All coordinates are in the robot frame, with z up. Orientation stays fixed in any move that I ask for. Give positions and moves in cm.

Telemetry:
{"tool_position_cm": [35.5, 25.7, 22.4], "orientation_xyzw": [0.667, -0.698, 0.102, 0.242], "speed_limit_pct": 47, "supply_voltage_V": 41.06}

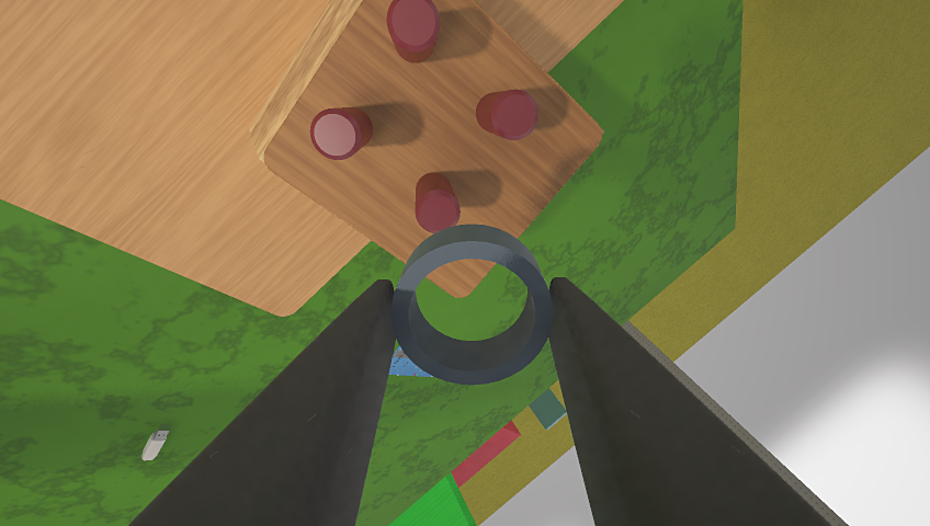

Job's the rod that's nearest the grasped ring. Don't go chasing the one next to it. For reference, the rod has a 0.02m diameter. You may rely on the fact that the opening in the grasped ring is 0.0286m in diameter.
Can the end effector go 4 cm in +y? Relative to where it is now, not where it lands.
[0.0, 4.0, 0.0]
